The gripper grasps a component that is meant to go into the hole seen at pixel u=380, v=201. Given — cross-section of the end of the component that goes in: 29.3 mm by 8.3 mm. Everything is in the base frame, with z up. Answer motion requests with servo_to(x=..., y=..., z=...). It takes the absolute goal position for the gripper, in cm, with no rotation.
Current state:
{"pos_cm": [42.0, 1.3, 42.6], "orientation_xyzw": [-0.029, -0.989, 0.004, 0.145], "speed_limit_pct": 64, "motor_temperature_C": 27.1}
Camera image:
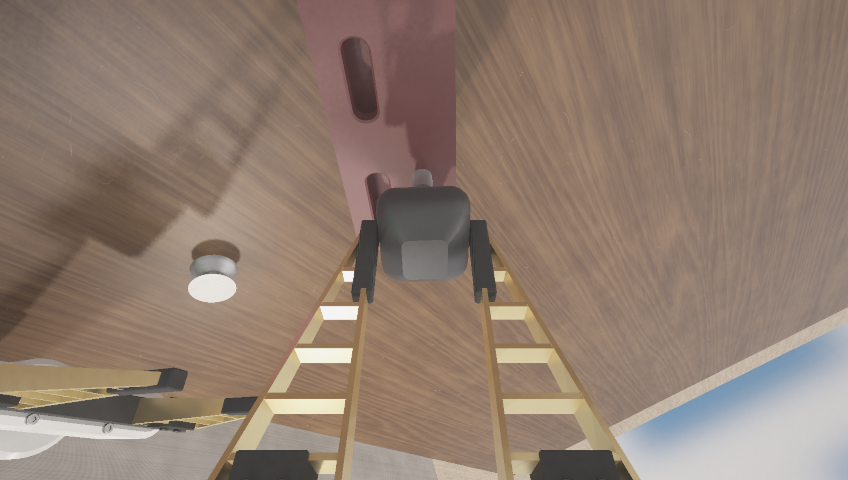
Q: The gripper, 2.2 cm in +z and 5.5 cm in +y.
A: servo_to(x=42.0, y=6.8, z=44.8)
